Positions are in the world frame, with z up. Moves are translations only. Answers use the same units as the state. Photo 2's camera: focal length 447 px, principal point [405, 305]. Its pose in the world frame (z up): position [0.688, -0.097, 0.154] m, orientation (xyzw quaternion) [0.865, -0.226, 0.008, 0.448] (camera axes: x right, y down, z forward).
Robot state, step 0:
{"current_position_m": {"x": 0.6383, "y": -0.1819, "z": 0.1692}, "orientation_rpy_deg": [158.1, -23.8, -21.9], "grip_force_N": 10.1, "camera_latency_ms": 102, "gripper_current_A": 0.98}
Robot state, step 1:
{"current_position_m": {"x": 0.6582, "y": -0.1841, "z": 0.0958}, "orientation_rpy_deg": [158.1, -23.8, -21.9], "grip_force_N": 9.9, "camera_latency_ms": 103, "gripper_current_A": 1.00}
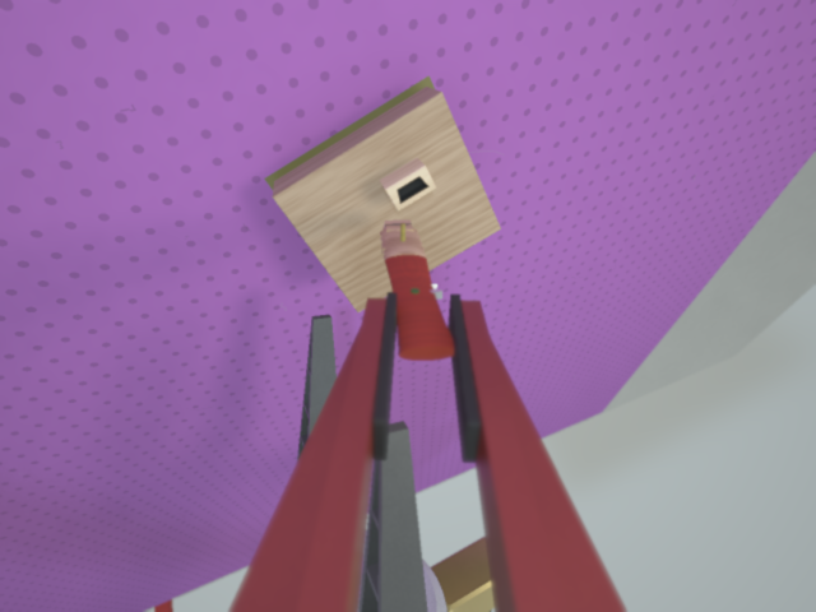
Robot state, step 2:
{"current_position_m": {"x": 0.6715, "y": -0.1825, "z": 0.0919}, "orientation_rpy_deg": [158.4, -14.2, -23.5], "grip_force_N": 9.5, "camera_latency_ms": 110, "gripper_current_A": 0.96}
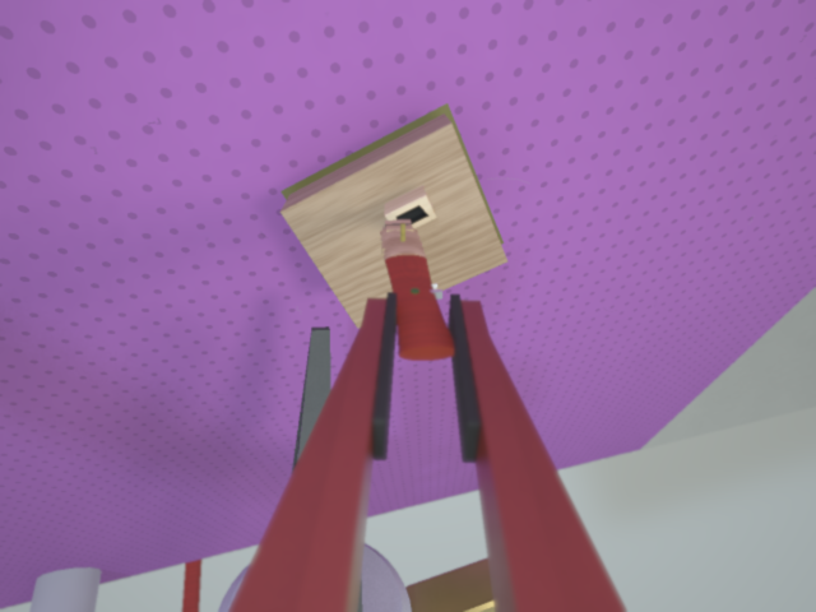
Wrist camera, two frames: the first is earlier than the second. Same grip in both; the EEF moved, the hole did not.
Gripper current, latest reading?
0.96 A
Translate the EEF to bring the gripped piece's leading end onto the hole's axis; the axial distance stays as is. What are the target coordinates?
{"x": 0.6767, "y": -0.1825, "z": 0.0919}
